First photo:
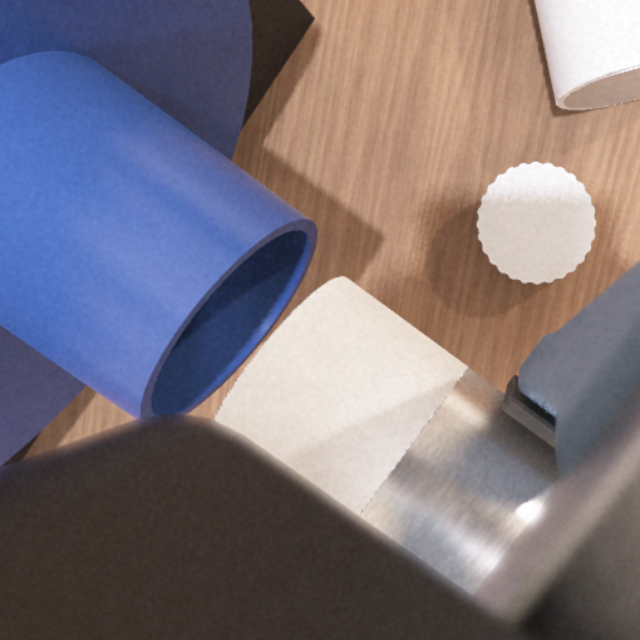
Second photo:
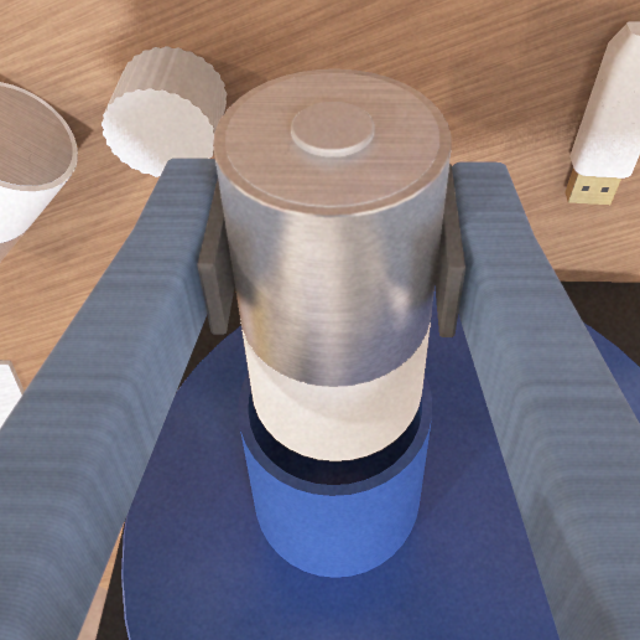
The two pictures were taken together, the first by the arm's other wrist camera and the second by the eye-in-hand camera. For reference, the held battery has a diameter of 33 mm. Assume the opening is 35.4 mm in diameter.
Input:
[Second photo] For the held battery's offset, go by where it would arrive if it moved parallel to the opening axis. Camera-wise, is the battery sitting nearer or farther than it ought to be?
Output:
nearer
